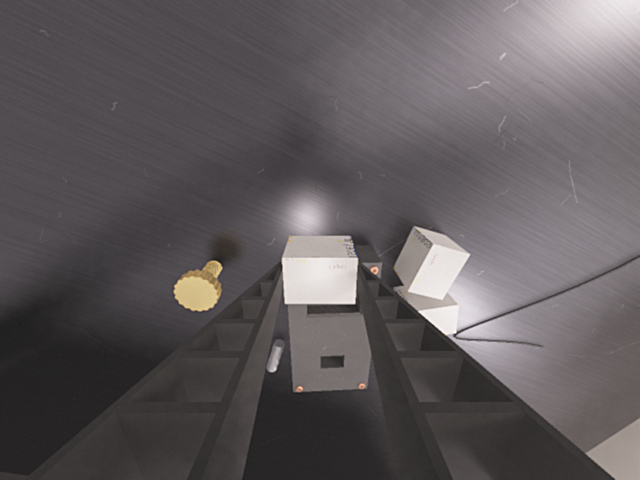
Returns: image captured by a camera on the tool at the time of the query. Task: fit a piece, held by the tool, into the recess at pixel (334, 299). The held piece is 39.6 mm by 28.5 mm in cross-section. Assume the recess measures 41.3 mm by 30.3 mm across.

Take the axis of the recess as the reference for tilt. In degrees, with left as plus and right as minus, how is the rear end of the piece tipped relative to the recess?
+2°
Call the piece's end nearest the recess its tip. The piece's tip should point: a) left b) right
a
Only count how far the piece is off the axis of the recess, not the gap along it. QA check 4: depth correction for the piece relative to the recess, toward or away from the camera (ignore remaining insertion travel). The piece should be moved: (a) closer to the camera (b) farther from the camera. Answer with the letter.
b
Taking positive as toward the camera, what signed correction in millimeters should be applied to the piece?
-40.4 mm
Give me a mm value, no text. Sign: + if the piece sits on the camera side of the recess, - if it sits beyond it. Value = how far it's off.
40.4
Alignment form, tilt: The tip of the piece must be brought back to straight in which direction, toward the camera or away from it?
The tip must be brought back 3° toward the camera.
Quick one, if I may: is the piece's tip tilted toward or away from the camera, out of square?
Away
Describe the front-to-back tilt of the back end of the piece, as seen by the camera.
Leaning toward the camera
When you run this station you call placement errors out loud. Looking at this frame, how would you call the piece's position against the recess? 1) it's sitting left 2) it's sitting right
1
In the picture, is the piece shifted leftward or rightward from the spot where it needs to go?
It's shifted leftward.
